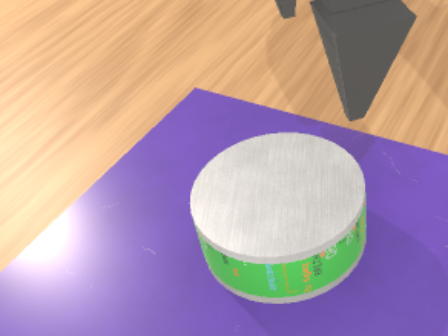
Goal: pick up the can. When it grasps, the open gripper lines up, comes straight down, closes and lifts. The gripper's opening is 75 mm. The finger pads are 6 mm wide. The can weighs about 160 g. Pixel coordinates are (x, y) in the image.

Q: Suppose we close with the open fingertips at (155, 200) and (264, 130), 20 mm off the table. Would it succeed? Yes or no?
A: No
